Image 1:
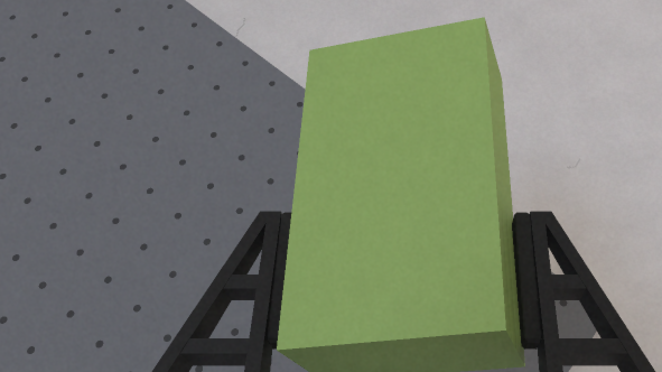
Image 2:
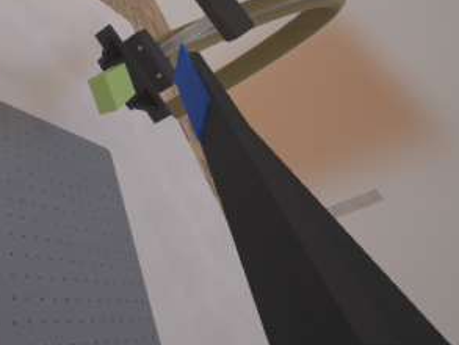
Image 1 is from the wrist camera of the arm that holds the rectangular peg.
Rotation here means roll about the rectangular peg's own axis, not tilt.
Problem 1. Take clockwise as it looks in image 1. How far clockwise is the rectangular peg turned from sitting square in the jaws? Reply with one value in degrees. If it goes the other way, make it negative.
-15
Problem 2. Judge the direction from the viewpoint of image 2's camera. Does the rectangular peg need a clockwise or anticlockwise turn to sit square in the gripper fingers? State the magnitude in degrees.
anticlockwise, 15°
